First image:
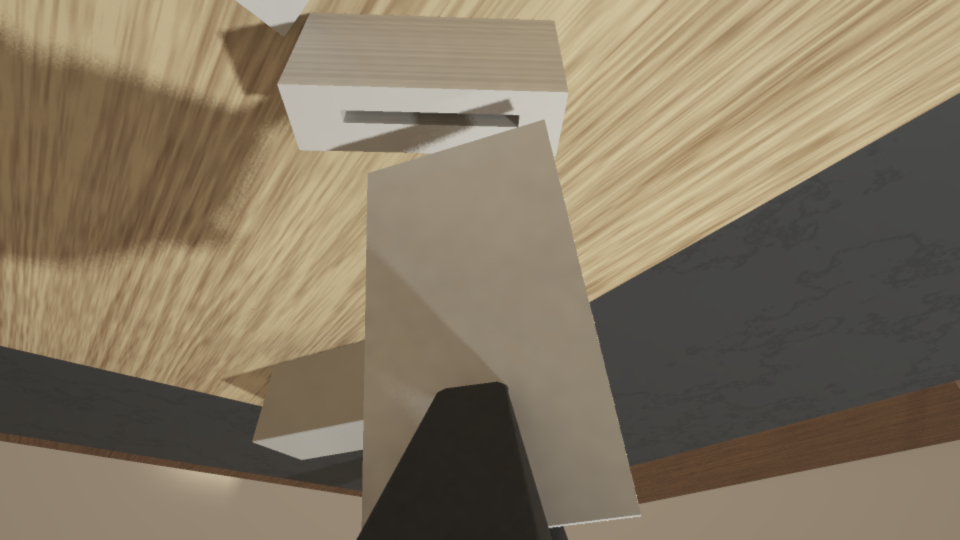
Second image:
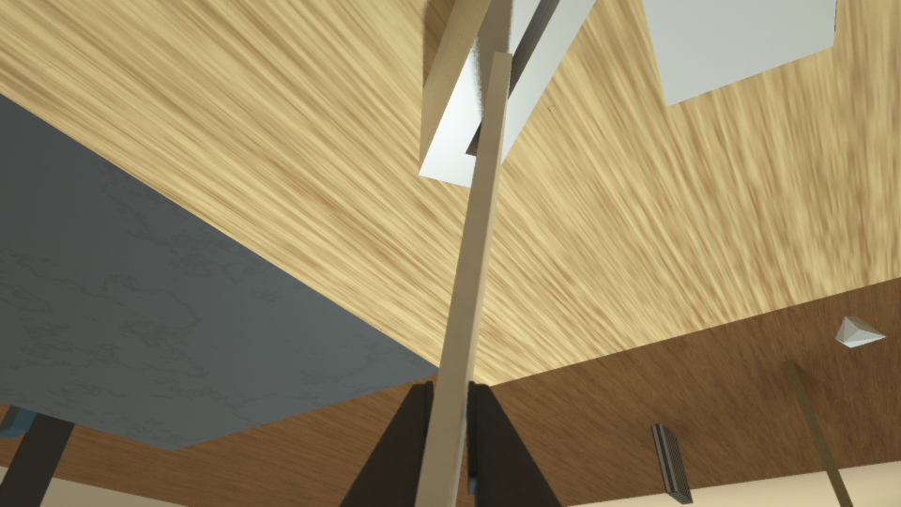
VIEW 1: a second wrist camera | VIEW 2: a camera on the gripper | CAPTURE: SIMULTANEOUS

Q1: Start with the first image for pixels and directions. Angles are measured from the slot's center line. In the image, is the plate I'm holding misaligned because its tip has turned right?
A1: No
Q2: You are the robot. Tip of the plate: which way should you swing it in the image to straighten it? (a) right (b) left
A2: a
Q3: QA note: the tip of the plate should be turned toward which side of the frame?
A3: Right
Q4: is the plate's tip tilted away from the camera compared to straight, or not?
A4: no
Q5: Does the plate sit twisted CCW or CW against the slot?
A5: It sits twisted 19° CCW.
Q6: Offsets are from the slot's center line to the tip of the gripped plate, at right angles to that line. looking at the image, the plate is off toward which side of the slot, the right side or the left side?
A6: the right side
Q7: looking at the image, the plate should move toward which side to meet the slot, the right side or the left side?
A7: the left side
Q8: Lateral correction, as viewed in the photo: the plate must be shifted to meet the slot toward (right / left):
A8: Left
